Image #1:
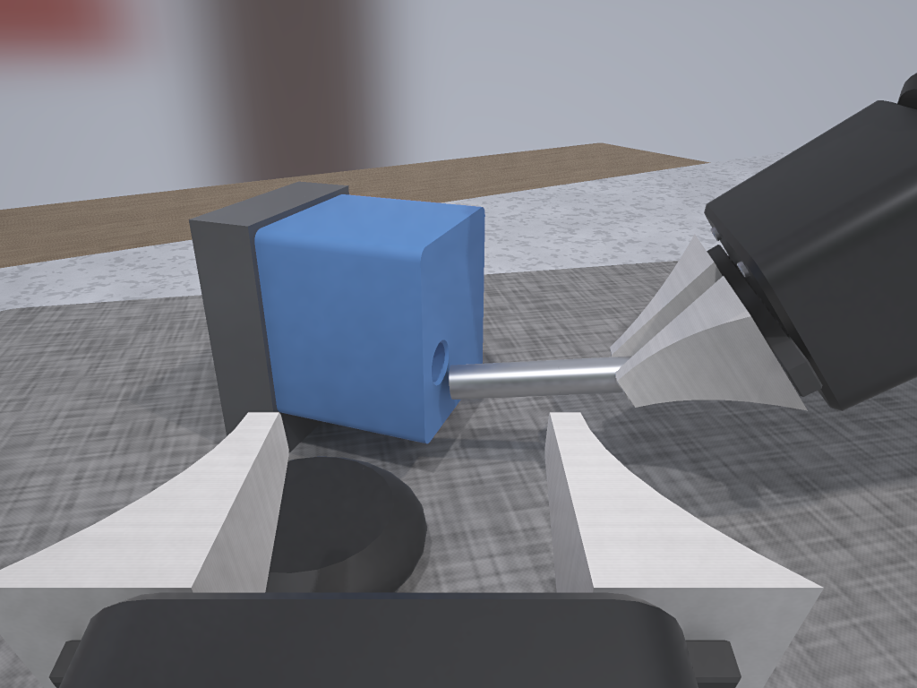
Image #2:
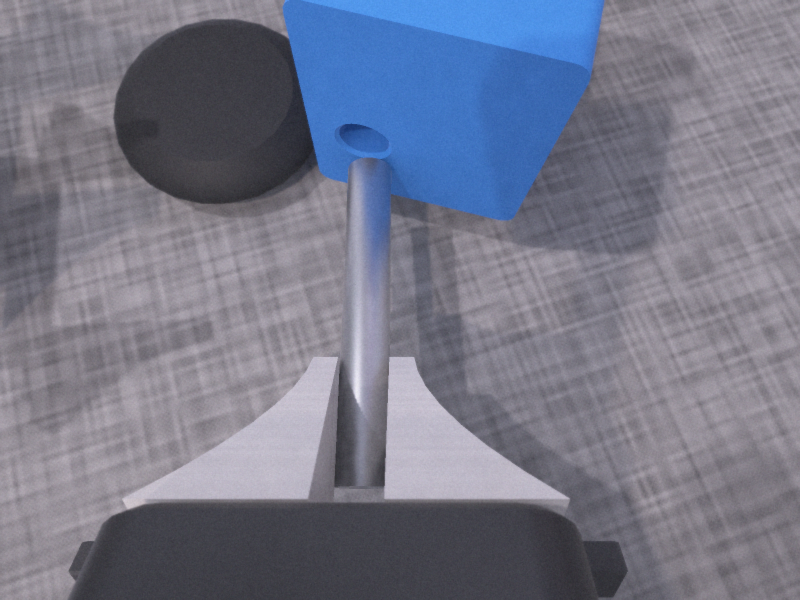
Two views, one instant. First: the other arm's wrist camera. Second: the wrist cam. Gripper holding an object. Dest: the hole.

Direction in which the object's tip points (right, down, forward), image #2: [0.00, -0.93, 0.38]
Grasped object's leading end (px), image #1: [451, 382]
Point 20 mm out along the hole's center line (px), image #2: [343, 206]
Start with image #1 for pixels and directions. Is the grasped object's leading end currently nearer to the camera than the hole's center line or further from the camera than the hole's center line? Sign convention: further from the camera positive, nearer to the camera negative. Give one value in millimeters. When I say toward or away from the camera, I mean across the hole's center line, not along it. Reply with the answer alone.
6.6
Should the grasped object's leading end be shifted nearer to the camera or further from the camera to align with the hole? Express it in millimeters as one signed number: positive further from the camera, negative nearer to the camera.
-6.6
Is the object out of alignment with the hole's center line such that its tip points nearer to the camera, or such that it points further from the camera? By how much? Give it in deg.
Nearer, 9 degrees
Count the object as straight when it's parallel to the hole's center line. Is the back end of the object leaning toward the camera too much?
No
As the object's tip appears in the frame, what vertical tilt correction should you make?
Tip tilted up
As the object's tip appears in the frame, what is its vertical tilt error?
Tip tilted down
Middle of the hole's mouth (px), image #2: [363, 142]
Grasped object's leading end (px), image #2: [369, 170]
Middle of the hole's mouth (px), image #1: [440, 362]
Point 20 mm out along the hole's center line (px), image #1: [494, 371]
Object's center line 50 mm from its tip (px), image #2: [365, 334]
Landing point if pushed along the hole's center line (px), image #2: [372, 160]
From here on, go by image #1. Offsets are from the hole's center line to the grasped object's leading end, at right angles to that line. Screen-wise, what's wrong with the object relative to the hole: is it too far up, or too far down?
It's too far down on the screen.
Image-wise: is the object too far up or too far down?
Too far down
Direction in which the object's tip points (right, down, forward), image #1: [-0.99, 0.05, 0.15]
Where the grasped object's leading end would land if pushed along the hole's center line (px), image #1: [443, 380]
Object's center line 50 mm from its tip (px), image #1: [592, 375]
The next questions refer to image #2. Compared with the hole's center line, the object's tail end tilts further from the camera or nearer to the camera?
Nearer
